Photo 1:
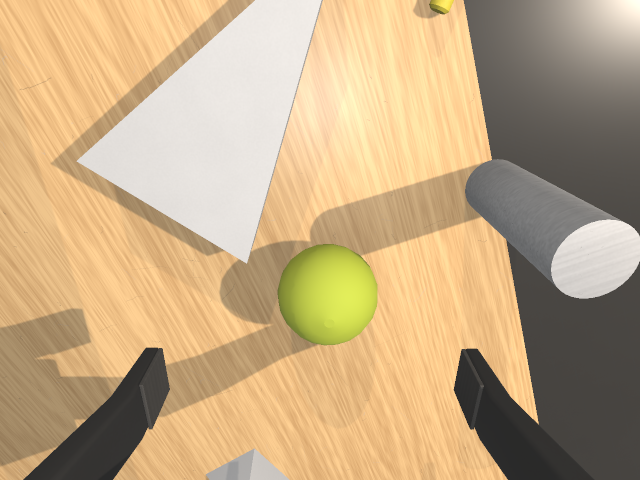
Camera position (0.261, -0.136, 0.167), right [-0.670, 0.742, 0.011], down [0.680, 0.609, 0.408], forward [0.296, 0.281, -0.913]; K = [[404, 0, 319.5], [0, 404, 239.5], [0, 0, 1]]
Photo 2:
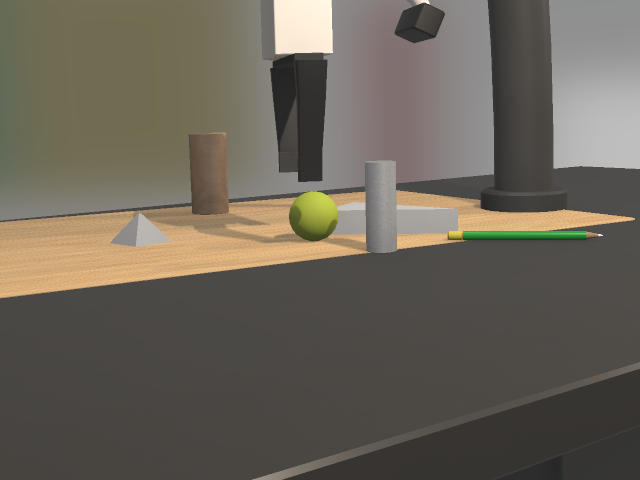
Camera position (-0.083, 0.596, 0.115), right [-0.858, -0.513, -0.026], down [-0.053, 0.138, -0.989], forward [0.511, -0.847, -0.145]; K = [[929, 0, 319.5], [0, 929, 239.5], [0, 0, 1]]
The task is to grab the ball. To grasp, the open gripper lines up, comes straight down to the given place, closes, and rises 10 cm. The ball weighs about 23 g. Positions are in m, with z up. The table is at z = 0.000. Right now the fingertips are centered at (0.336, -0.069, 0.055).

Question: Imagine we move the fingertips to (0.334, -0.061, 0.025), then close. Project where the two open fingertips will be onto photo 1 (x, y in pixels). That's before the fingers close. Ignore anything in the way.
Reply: (209, 326) and (451, 327)

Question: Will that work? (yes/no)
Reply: yes

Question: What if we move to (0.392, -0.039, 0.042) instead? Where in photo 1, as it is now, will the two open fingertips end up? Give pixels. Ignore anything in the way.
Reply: (164, 459) and (396, 459)

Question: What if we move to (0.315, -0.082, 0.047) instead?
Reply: (176, 296) and (473, 298)
